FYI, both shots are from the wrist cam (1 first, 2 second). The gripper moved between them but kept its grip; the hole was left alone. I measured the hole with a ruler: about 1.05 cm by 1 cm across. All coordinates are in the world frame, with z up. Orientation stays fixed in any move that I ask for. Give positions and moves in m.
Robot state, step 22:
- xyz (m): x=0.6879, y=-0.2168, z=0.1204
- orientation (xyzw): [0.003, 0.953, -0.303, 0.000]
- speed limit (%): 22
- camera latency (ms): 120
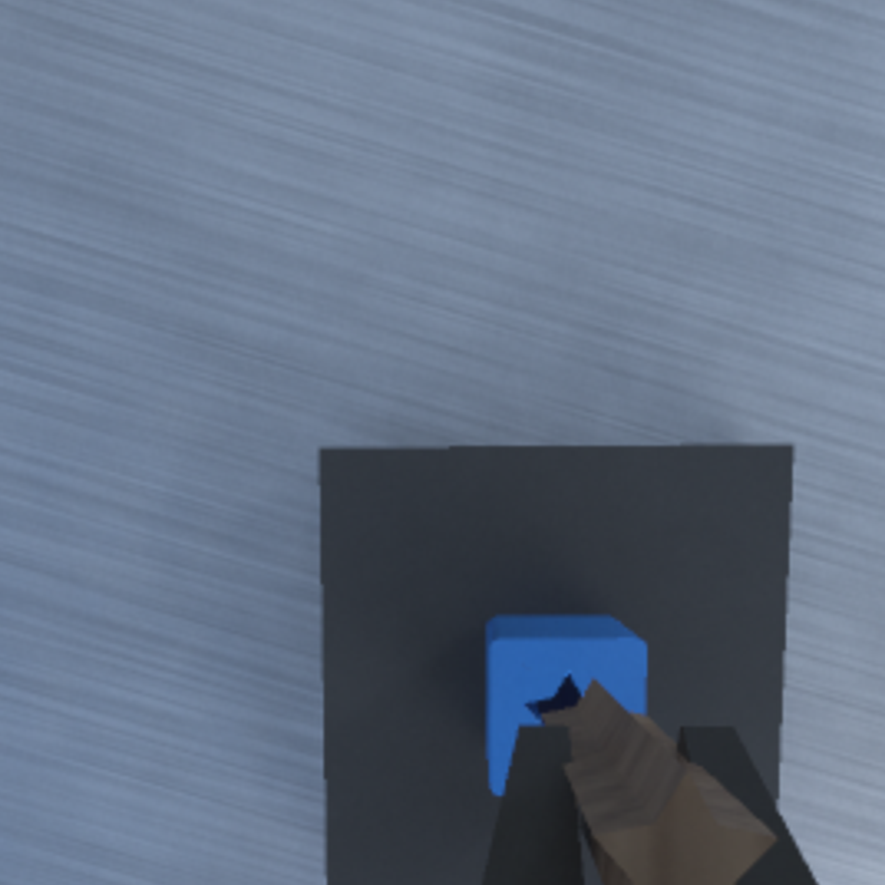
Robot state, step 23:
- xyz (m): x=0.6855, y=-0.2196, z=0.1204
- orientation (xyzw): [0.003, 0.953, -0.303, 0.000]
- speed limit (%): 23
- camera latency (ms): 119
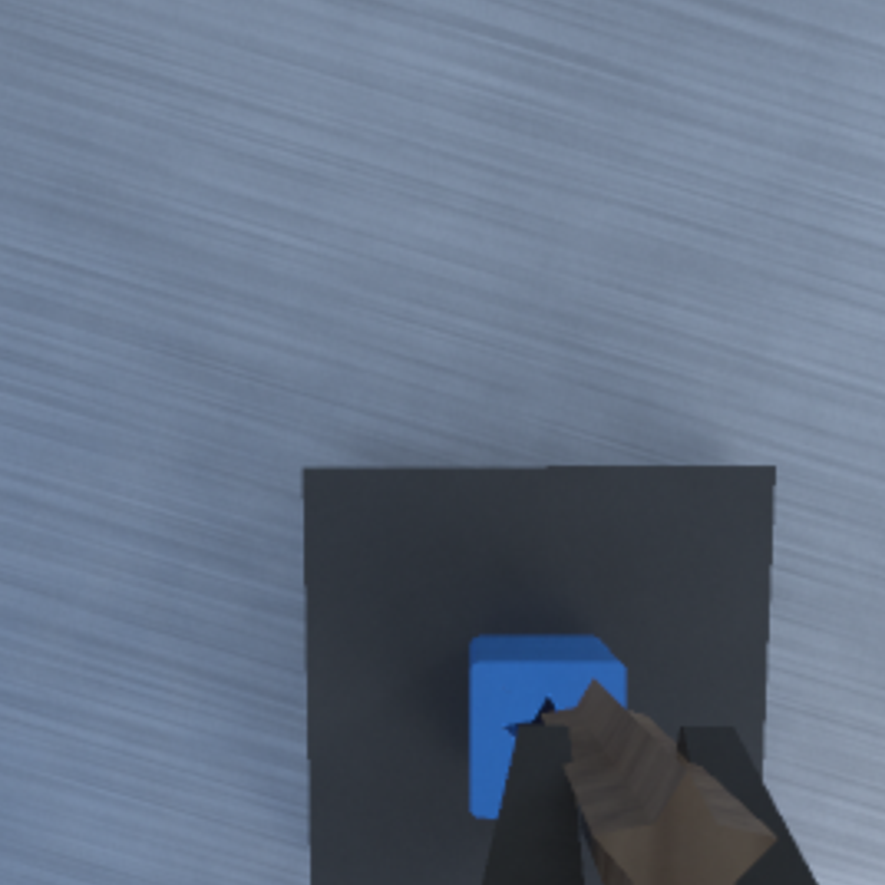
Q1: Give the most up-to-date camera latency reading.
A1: 119 ms

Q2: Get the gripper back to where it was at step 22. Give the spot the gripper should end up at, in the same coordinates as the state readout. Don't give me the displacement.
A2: x=0.6879, y=-0.2168, z=0.1204
